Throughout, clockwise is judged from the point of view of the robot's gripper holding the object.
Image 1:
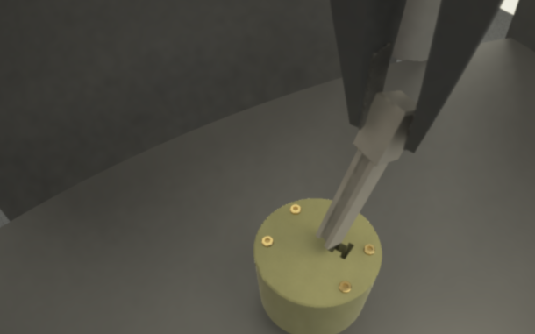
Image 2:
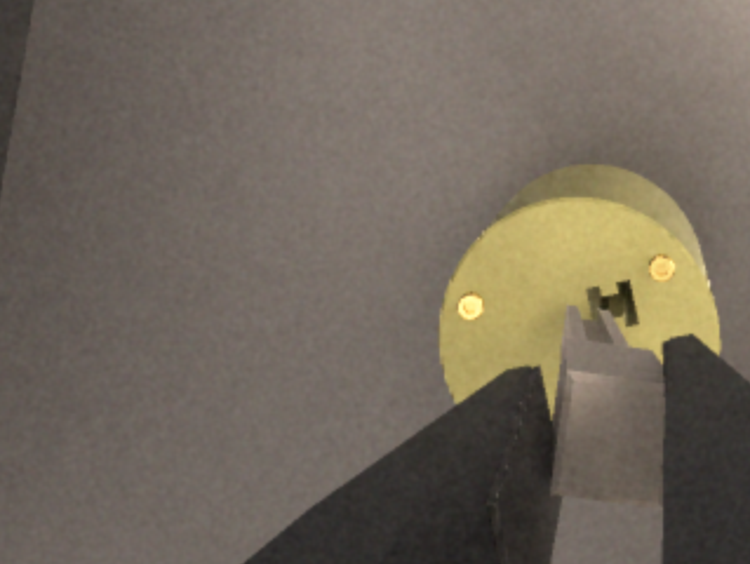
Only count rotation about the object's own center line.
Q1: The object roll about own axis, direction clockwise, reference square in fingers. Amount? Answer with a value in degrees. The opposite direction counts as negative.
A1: 19
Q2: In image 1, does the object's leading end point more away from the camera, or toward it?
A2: away
